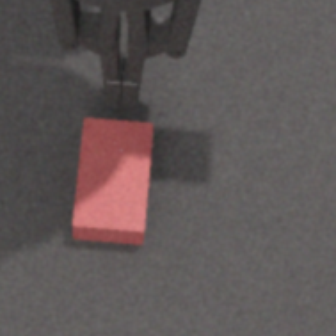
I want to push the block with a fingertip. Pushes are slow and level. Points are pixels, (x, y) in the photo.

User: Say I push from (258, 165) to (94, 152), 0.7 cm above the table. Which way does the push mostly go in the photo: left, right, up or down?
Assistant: left

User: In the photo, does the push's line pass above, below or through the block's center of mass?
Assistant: Above it

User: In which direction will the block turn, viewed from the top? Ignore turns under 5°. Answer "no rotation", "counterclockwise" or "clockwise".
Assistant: counterclockwise
